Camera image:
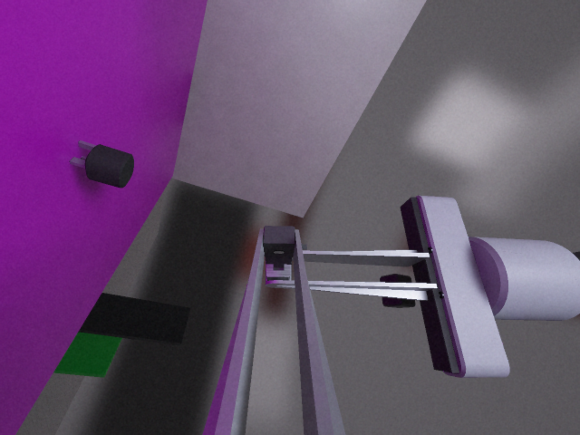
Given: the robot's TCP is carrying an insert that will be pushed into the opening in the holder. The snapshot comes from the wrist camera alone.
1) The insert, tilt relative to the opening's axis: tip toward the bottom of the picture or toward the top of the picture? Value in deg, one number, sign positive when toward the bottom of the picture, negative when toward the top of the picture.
0
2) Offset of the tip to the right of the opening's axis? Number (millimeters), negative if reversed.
0.0
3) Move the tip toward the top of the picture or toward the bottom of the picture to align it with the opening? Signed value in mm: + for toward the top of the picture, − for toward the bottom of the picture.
0.7
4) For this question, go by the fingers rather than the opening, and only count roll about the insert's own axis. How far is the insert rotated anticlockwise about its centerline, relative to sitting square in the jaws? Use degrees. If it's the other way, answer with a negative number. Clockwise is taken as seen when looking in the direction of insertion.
0
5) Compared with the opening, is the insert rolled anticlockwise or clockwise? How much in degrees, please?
0 degrees
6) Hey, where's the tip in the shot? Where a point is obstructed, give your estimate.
(278, 262)
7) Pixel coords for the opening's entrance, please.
(278, 265)
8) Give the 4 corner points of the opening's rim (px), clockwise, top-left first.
(273, 259), (284, 259), (283, 270), (273, 270)
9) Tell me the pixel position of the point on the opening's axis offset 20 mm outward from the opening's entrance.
(278, 257)
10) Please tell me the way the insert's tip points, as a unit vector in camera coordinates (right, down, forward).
[-0.03, 0.45, 0.89]
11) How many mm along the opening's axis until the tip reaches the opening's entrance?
Can't tell exactly when looking along the axis: probably 0 to 18 mm. A side view would settle it.
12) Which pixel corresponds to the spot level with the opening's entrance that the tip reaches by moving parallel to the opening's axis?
(278, 266)
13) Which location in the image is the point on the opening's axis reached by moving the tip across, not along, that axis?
(278, 261)
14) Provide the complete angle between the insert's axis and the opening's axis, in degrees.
0 degrees
